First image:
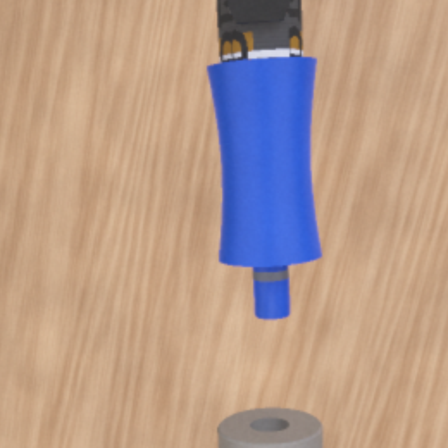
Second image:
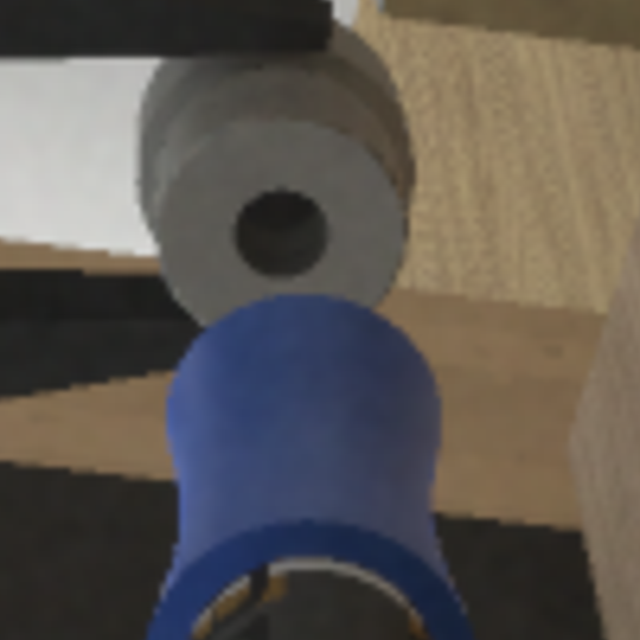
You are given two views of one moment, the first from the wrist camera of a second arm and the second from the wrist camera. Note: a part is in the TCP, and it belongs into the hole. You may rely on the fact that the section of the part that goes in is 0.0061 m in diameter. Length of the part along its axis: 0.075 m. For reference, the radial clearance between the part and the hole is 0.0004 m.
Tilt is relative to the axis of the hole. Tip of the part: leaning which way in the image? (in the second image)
Right
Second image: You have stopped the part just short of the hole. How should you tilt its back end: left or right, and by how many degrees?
Right, 2°
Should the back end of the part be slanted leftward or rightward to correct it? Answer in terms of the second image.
It should be slanted rightward.
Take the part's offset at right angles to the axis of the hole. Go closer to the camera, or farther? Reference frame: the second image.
Closer.
